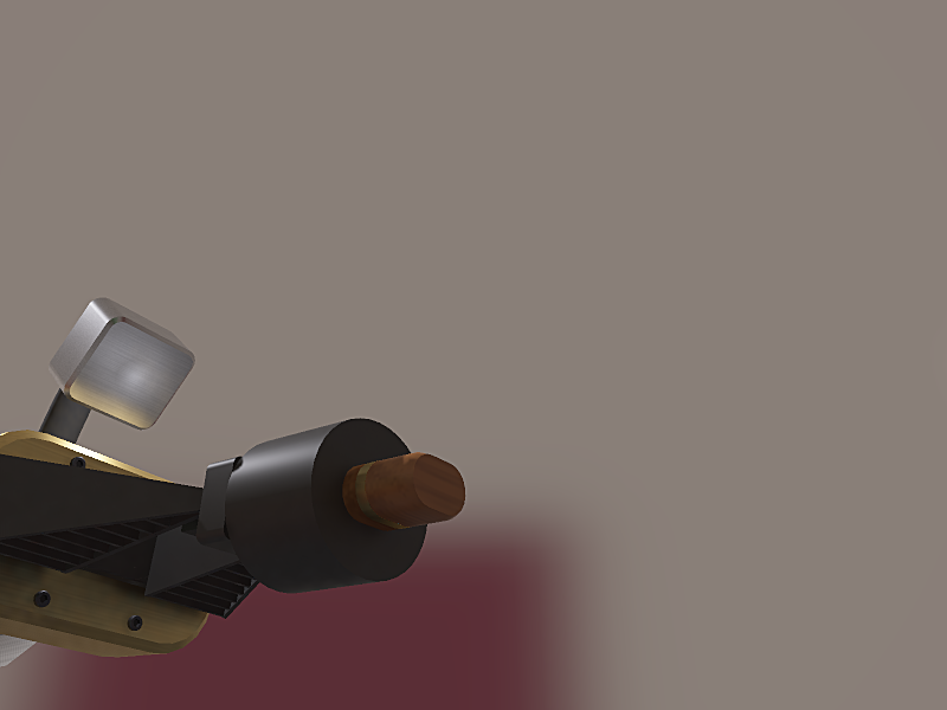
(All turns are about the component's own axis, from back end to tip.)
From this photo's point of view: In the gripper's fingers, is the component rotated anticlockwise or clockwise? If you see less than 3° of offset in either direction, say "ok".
ok

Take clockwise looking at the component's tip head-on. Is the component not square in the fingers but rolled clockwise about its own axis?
No
